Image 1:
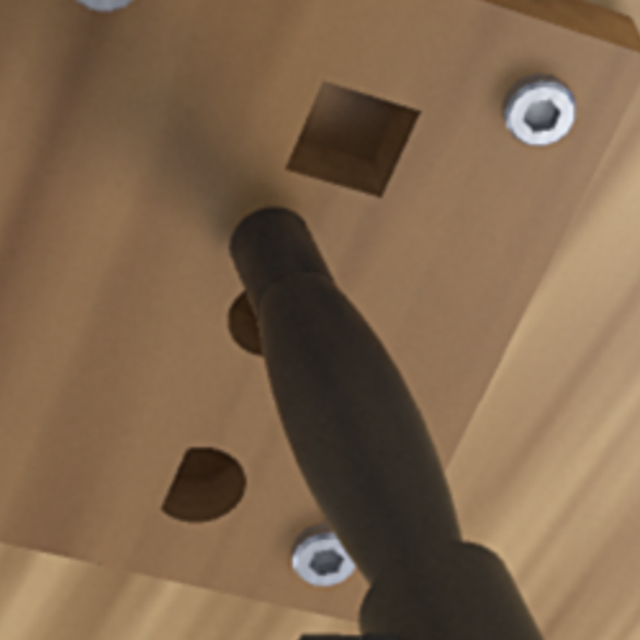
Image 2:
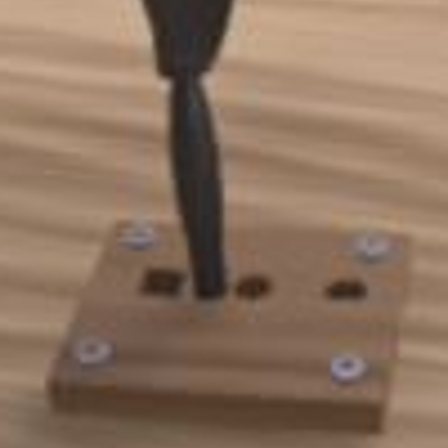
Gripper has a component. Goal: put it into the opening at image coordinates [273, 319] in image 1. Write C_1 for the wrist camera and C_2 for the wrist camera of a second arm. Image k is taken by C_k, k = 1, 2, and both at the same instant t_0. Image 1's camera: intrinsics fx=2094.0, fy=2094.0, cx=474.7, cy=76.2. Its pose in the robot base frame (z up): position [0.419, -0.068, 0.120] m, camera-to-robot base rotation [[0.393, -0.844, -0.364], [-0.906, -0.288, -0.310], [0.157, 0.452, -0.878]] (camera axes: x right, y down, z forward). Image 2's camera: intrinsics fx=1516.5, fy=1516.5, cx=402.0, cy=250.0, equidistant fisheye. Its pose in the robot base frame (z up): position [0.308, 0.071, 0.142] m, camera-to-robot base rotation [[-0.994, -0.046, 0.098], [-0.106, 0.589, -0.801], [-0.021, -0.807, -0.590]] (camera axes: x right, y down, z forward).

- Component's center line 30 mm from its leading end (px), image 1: [407, 542]
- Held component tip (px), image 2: [211, 293]
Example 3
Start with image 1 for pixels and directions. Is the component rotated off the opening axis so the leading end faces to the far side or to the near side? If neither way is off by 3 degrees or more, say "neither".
neither
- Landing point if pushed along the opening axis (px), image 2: [211, 296]
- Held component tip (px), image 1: [268, 240]
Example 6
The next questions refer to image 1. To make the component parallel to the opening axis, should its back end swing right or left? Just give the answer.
Left
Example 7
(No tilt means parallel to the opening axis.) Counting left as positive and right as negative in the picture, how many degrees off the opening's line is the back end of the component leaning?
-9°
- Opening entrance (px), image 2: [252, 287]
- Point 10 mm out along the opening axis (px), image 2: [247, 232]
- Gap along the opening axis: 1 mm
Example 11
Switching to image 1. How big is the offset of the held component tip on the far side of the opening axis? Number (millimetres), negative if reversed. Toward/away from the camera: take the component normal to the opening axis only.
-6
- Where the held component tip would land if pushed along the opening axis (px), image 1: [268, 235]
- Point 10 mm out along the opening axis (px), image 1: [284, 410]
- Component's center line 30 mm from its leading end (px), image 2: [188, 103]
